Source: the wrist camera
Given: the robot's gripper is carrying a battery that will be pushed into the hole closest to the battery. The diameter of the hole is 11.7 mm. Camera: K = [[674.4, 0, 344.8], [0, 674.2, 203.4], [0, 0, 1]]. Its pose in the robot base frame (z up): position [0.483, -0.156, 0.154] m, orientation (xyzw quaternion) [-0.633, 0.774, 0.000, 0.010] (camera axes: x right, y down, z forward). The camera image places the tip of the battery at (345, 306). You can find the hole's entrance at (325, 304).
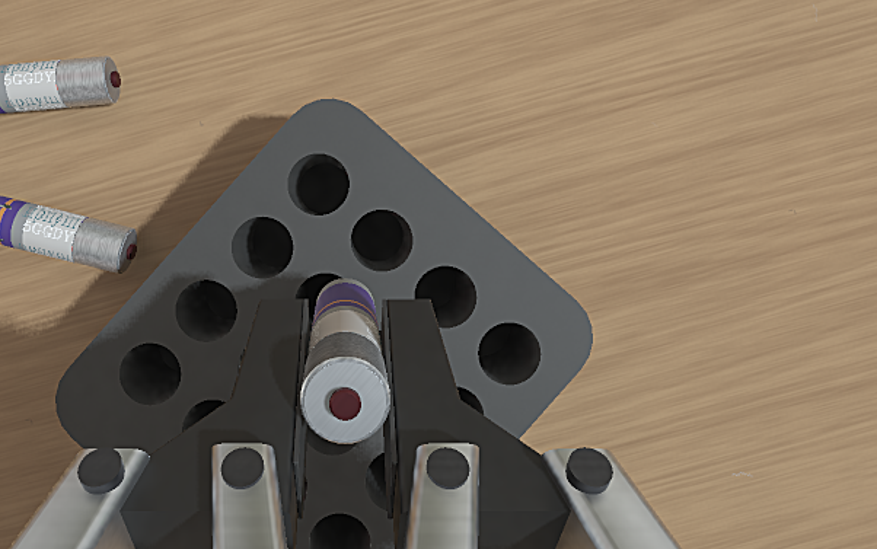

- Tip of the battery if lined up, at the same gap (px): (324, 307)
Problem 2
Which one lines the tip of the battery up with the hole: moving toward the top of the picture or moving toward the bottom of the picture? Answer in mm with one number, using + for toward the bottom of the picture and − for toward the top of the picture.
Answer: 0.2
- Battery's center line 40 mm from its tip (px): (345, 388)
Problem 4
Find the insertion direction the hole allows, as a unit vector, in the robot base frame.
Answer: [0.00, 0.00, -1.00]
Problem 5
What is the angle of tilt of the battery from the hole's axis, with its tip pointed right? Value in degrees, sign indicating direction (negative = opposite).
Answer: -0.9
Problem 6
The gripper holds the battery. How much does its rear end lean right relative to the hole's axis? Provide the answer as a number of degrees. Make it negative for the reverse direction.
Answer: 0.9
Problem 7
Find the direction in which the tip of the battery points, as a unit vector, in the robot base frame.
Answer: [0.11, -0.01, -0.99]
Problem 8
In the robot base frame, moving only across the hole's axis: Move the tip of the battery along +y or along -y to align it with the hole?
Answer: +y
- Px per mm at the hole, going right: 5.3
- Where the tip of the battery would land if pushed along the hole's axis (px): (345, 303)
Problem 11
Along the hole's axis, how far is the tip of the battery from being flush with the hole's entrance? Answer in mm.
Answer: Unclear from nearly end-on: about 1 to 14 mm. A look from the side would help.
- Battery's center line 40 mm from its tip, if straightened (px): (340, 352)
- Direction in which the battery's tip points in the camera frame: [0.00, -0.10, 1.00]
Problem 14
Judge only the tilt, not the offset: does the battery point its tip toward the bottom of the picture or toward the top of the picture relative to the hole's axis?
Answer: Up
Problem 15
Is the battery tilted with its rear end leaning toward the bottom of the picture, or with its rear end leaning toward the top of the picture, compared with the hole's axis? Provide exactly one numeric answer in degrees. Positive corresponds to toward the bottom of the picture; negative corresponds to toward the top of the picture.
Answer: 6.3
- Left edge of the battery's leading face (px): (317, 306)
